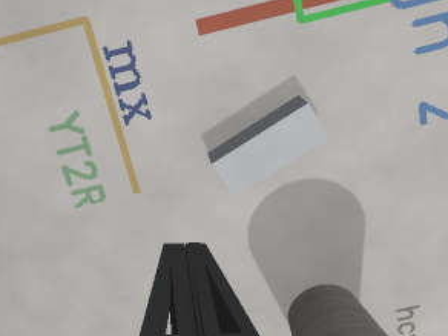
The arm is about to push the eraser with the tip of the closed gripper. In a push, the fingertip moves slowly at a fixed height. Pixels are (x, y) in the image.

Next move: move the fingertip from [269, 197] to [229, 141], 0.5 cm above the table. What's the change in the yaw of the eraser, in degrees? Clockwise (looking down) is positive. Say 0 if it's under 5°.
52

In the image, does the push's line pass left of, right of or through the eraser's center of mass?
Left of it

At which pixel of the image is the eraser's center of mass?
[266, 145]

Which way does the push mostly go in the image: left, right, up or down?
up
